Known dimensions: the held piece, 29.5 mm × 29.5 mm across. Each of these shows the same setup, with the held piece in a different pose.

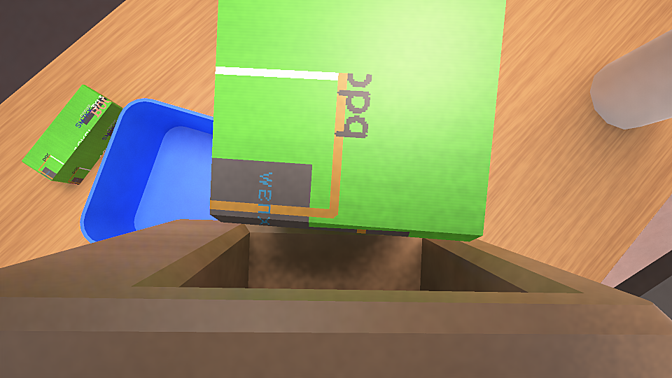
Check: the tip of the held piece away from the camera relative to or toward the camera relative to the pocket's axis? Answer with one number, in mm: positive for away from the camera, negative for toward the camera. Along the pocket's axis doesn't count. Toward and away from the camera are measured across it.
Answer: 4.1
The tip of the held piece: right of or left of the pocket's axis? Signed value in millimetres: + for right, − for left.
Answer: -0.3
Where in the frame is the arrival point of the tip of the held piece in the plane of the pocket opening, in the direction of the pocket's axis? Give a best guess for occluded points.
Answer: [344, 238]
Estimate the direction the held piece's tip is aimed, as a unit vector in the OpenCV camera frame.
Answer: [-0.07, 1.00, 0.06]

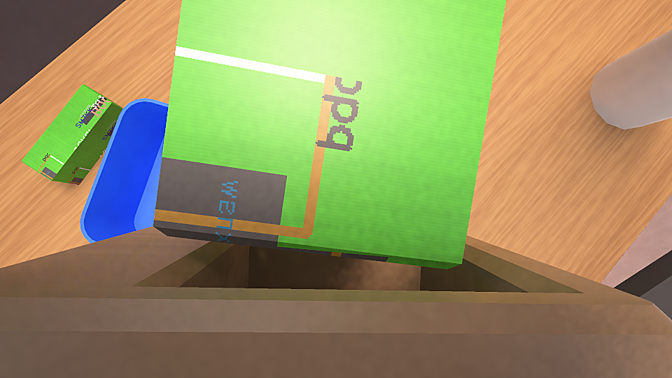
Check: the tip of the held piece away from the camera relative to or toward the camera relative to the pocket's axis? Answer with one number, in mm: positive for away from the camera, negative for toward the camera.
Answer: 0.1
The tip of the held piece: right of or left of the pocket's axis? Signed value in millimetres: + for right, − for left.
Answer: -5.2
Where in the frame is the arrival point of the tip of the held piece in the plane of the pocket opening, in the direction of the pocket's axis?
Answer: [309, 242]
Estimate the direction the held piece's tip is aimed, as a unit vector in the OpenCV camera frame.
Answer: [-0.15, 0.99, 0.04]

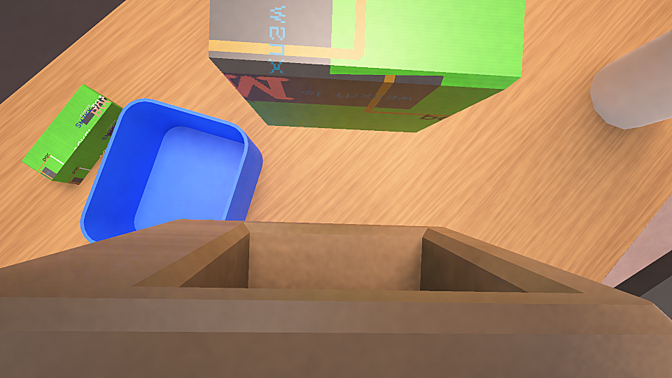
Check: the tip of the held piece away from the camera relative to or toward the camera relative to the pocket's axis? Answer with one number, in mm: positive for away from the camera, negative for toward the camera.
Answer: 0.0
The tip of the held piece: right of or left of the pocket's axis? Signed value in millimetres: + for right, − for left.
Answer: 0.0
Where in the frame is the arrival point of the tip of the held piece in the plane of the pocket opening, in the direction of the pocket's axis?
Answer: [346, 243]
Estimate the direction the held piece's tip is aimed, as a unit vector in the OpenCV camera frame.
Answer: [-0.04, 1.00, 0.02]

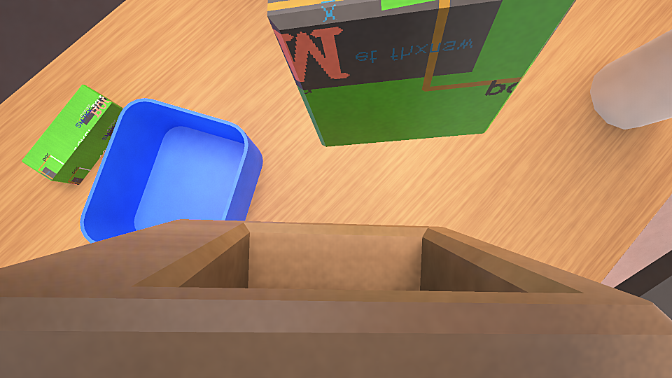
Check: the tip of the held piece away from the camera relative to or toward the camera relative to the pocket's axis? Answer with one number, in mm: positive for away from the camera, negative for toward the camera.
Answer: -0.5
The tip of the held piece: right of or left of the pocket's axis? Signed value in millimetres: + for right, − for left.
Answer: 7.8
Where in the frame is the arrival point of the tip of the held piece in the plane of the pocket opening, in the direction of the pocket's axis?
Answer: [402, 248]
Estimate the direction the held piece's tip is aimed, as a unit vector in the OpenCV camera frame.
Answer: [0.03, 0.95, -0.30]

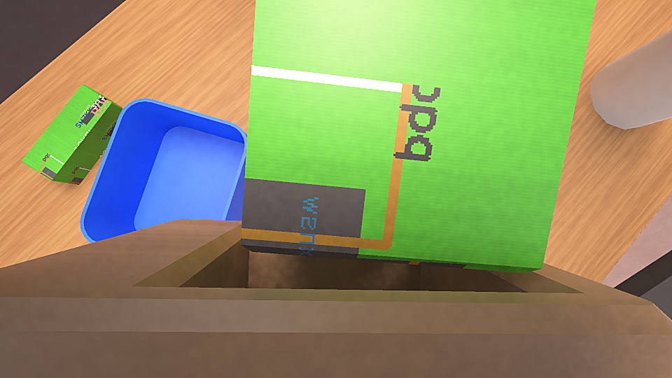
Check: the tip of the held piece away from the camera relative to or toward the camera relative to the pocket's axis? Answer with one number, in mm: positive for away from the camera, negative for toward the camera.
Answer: 0.6
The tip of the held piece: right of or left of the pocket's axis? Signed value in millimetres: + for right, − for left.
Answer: 3.3
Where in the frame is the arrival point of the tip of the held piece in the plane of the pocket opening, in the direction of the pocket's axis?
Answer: [369, 244]
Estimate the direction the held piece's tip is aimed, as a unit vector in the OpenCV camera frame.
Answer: [-0.10, 0.99, 0.14]

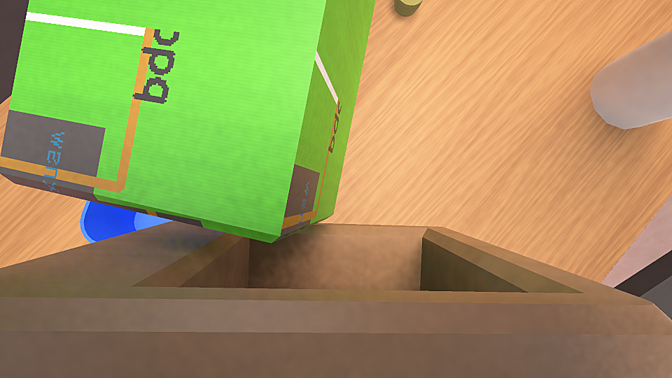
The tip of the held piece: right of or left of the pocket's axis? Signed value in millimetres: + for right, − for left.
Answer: -18.6
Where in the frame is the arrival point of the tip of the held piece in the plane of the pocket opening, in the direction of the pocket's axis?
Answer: [211, 240]
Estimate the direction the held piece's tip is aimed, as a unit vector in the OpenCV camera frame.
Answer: [-0.19, 0.98, 0.01]

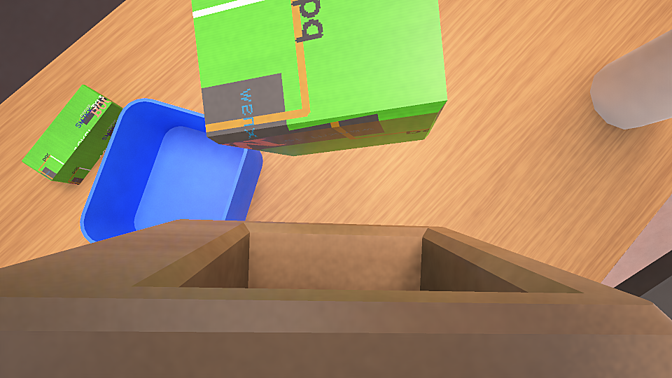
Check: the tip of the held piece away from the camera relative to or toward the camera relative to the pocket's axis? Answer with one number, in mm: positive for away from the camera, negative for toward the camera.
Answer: 7.1
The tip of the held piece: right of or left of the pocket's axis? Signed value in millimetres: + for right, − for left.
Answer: -1.2
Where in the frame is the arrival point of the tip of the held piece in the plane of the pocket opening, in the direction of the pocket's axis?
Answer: [338, 234]
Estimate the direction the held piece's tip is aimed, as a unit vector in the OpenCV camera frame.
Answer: [0.10, 0.99, 0.02]

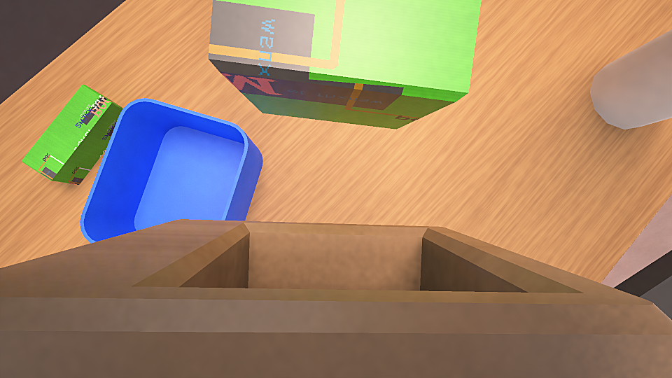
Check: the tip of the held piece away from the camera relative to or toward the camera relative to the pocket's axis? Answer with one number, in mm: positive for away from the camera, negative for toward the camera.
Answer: 5.8
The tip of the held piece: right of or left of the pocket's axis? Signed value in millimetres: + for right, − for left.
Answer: -2.6
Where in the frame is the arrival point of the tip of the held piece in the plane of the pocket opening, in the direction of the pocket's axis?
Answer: [329, 235]
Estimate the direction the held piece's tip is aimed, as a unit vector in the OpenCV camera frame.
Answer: [-0.11, 0.99, 0.07]
